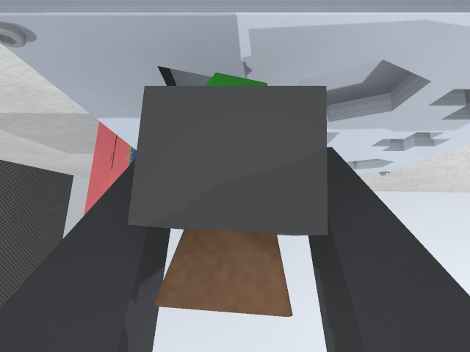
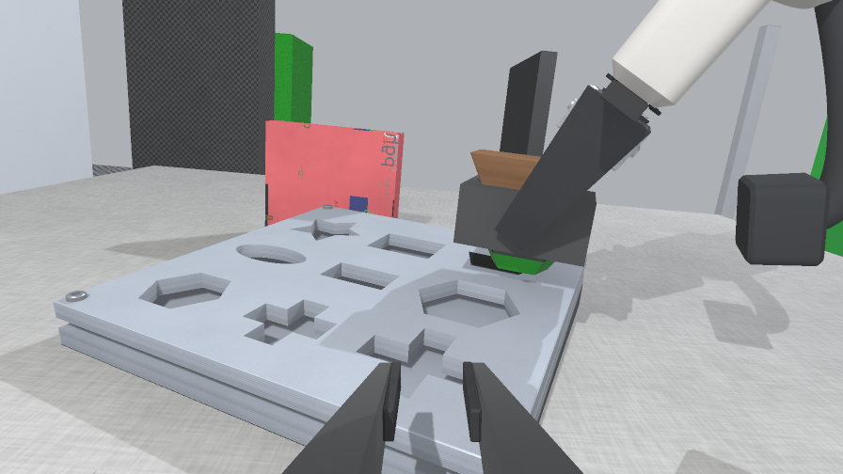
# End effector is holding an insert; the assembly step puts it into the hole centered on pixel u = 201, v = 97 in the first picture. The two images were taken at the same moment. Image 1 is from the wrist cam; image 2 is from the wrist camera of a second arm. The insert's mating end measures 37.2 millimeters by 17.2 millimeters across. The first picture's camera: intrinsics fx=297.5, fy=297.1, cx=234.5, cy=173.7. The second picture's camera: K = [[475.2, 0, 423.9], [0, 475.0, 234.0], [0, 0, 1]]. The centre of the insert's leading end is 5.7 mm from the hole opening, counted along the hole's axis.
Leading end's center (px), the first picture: [244, 97]
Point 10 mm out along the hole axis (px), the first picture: [200, 125]
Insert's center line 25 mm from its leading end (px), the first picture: [240, 180]
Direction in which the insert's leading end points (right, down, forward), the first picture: [0.05, -0.98, 0.20]
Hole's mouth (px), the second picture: [499, 264]
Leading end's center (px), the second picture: [517, 267]
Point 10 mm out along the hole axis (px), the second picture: [501, 246]
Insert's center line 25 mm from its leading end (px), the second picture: [525, 217]
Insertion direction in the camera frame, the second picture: [-0.06, 0.95, 0.31]
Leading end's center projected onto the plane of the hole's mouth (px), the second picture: [516, 278]
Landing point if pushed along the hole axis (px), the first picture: [244, 79]
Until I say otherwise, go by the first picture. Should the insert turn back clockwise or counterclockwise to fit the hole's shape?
clockwise
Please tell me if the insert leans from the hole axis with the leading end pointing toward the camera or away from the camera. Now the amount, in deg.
1° away
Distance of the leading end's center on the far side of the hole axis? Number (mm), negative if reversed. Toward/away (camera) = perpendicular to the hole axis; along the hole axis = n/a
-13.3
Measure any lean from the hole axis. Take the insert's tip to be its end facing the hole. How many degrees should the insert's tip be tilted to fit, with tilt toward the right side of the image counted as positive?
-3°
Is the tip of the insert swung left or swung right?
It's swung right.
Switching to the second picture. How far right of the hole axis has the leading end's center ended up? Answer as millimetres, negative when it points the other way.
9.2
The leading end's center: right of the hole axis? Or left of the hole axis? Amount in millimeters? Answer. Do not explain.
9.2 mm right
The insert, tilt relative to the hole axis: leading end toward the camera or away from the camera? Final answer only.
Toward
